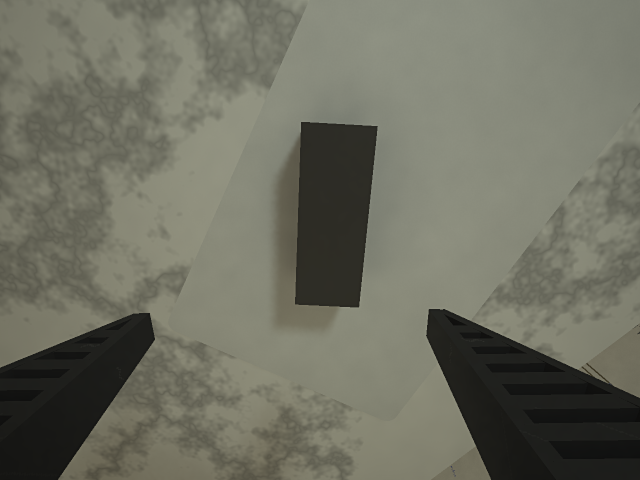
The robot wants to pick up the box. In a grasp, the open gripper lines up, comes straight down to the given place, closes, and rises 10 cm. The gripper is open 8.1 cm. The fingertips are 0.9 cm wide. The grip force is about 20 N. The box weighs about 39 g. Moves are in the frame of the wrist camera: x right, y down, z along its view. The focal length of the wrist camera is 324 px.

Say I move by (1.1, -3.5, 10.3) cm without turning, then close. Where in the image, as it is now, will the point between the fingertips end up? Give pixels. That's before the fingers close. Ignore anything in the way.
(322, 223)

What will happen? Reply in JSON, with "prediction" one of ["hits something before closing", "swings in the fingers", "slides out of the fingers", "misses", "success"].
{"prediction": "success"}

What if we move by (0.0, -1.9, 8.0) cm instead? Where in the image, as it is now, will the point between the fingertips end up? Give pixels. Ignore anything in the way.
(303, 250)

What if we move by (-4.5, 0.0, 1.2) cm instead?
(157, 314)

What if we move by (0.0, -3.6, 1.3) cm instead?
(293, 205)

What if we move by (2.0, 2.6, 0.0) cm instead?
(356, 414)

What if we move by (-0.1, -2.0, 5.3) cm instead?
(297, 251)

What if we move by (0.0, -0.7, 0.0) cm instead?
(289, 301)
